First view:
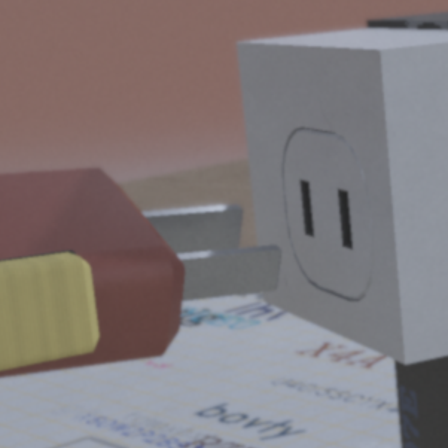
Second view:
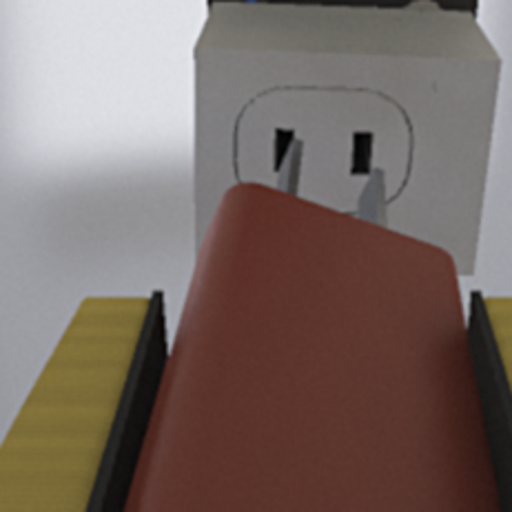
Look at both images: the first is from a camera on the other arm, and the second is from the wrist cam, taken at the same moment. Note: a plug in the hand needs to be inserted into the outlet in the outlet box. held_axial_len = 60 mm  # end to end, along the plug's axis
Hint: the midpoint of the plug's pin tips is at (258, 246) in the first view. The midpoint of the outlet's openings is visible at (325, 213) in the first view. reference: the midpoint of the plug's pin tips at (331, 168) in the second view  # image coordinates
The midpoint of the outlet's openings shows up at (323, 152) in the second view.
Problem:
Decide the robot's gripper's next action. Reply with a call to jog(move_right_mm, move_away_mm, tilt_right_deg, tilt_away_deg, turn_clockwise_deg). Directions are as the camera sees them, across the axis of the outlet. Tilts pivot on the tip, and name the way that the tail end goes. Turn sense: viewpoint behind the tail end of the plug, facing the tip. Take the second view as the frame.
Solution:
jog(-1.2, 3.1, 3, -4, -19)
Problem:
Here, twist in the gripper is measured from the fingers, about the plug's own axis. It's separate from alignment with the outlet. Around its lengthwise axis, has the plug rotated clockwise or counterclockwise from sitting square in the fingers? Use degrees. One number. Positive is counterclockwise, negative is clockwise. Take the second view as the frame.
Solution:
-22
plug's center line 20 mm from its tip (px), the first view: (120, 259)
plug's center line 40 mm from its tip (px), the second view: (318, 424)
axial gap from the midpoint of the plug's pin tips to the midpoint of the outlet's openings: 10.1 mm
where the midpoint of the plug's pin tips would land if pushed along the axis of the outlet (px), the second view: (330, 135)
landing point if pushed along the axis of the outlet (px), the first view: (324, 235)
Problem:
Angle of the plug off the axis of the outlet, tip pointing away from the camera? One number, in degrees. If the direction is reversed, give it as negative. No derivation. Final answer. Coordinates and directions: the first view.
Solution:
4
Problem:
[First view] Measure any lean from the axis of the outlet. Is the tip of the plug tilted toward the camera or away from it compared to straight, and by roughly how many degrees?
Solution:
Away from the camera, 4°
